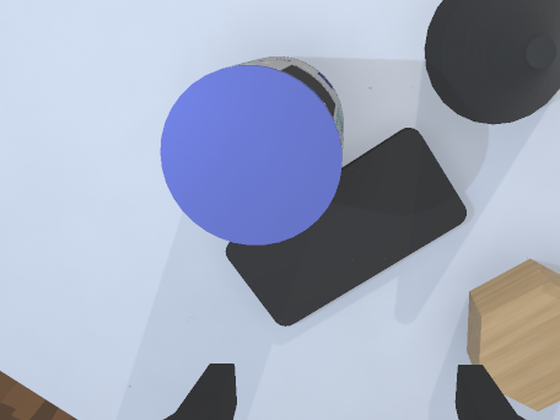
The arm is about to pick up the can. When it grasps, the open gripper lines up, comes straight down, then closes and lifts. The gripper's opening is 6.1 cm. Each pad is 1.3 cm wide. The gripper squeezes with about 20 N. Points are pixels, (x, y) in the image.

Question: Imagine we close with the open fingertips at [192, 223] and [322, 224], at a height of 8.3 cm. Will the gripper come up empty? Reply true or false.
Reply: true
